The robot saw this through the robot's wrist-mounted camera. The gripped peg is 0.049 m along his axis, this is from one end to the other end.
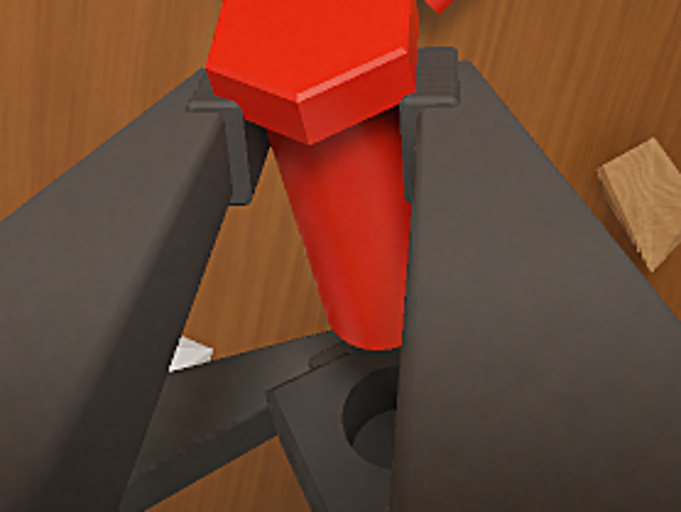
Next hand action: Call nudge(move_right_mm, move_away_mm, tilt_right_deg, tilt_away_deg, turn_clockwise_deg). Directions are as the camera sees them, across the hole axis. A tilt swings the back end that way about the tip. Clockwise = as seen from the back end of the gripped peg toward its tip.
nudge(-0.2, -1.6, 4, -3, 0)
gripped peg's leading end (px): [382, 298]
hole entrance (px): [396, 415]
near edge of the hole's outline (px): [403, 468]
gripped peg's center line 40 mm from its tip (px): [325, 79]
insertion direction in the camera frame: [0.10, 0.72, 0.68]
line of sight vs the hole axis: 27.3 degrees
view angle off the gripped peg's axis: 36.2 degrees
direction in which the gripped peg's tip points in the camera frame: [0.18, 0.74, 0.65]
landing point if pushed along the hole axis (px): [396, 405]
